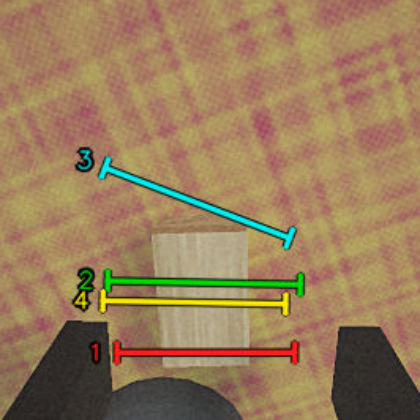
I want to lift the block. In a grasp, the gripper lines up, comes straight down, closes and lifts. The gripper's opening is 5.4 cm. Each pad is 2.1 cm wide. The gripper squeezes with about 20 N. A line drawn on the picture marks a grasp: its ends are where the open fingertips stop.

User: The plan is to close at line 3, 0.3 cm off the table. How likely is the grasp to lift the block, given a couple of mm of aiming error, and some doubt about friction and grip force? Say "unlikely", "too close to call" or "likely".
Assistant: unlikely
